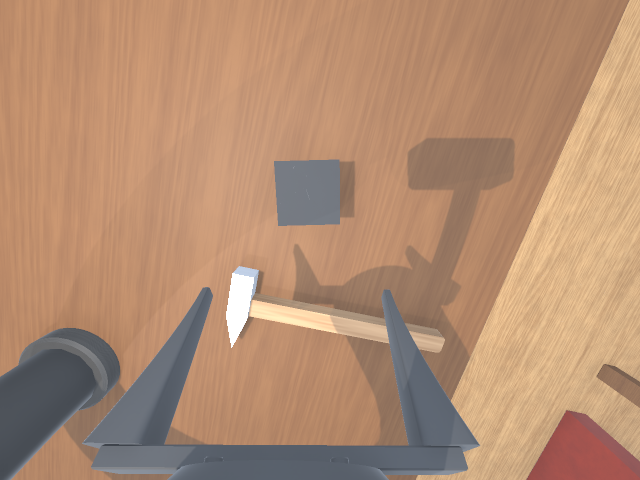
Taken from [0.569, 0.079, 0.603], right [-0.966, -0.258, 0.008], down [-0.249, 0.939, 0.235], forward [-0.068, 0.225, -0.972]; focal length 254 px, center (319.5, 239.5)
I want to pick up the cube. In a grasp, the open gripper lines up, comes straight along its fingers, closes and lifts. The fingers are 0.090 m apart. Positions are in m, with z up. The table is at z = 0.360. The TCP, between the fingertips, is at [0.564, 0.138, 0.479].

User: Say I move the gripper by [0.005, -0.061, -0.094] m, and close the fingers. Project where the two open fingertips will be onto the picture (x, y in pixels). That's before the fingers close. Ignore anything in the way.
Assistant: [263, 175] and [372, 177]

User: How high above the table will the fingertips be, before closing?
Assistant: 0.025 m

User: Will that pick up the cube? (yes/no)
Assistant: yes

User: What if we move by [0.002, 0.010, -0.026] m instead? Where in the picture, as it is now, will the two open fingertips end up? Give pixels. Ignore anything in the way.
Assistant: [221, 287] and [364, 289]

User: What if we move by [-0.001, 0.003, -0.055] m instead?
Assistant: [242, 263] and [364, 265]

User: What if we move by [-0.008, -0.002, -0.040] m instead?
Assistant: [246, 266] and [379, 267]

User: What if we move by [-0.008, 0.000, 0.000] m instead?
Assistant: [226, 295] and [396, 297]

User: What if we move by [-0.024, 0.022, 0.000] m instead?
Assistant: [248, 337] and [411, 338]

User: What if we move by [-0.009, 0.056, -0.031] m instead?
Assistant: [229, 347] and [359, 348]

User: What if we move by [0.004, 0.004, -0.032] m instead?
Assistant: [224, 274] and [363, 276]

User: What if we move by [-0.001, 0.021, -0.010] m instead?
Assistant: [215, 316] and [369, 318]
